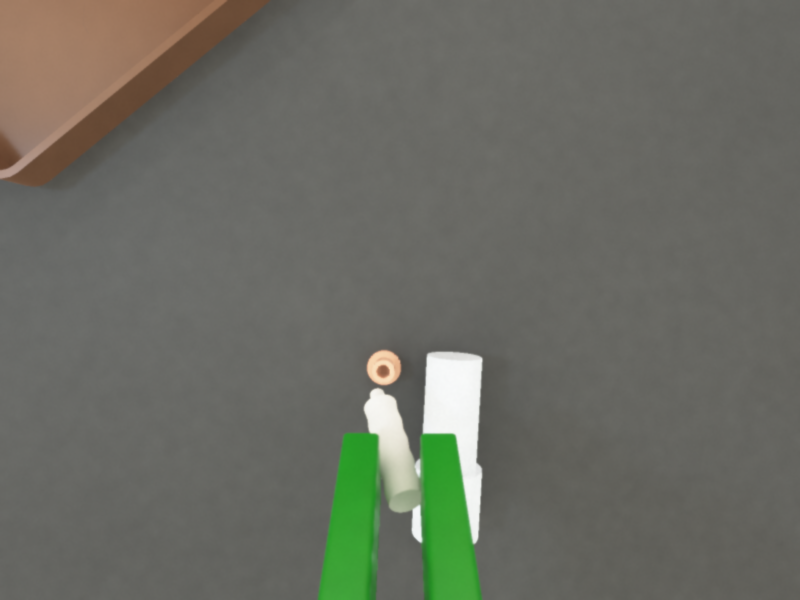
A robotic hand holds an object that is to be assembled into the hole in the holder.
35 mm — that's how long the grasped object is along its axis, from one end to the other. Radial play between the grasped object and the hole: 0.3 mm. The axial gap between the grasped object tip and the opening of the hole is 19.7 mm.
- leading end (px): (376, 393)
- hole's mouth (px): (383, 371)
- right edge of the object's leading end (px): (383, 392)
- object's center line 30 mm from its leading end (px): (401, 481)
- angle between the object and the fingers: 17°
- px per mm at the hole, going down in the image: 3.0
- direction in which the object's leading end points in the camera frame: [-0.23, -0.55, 0.80]
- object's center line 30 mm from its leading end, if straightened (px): (370, 424)
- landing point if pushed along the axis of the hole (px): (379, 379)
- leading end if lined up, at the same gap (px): (381, 384)
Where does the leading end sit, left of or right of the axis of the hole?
left
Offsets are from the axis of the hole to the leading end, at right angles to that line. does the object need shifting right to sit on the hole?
yes
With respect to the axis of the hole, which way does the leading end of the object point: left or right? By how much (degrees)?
left, 14°
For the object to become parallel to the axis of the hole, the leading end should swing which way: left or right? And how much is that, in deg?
right, 14°
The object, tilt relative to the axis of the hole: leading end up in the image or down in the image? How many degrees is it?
up, 31°
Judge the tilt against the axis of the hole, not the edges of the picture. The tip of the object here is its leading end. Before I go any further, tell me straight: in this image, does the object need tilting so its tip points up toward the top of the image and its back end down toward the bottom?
No
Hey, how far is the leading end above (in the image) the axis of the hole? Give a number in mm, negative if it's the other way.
-2.6
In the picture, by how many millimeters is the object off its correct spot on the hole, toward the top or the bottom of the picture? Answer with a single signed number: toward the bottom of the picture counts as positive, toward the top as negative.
+2.6 mm
